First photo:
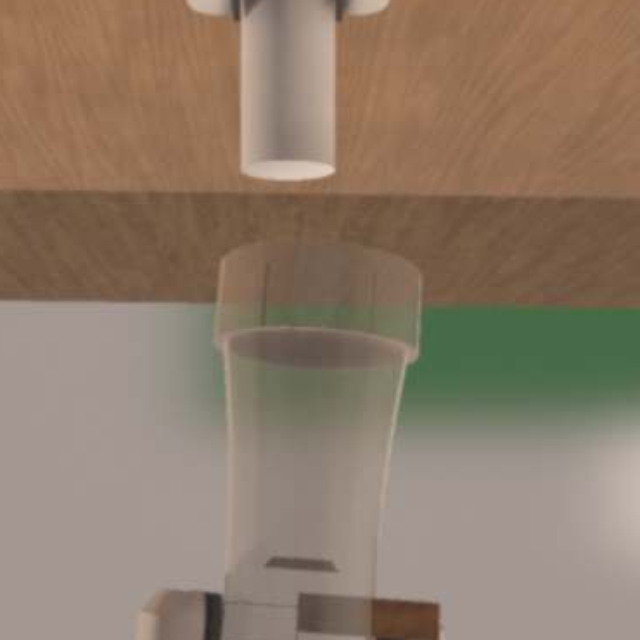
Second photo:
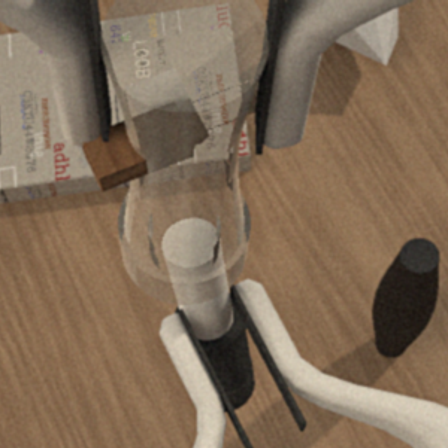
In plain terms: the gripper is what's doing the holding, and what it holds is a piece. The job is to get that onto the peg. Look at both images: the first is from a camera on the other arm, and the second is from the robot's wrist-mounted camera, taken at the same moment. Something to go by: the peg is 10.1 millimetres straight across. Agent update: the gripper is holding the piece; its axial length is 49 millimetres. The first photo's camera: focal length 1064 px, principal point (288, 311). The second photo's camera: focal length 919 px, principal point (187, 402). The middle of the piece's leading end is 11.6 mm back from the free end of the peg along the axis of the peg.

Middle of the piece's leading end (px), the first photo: (320, 269)
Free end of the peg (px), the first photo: (287, 170)
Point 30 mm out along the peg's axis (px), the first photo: (287, 452)
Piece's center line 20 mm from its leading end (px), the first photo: (307, 473)
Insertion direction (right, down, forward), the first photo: [0.00, -1.00, 0.07]
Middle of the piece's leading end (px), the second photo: (184, 247)
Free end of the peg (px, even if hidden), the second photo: (190, 242)
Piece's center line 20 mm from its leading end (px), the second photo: (184, 181)
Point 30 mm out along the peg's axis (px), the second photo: (163, 124)
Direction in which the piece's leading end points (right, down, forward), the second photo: [0.00, 0.29, 0.96]
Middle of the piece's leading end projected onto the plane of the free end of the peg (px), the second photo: (193, 285)
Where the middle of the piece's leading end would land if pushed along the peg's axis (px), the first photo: (320, 153)
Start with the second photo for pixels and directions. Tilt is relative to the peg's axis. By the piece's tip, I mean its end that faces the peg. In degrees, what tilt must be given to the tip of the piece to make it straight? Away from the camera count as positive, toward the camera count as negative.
-9°
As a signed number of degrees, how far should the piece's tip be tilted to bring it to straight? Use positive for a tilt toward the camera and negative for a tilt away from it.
+9°
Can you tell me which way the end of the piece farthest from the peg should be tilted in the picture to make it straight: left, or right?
Left
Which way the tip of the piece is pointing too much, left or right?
It points too much to the left.
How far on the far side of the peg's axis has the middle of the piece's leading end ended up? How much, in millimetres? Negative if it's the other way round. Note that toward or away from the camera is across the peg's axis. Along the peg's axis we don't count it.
-9
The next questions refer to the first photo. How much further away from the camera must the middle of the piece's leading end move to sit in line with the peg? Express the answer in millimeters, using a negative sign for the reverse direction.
8
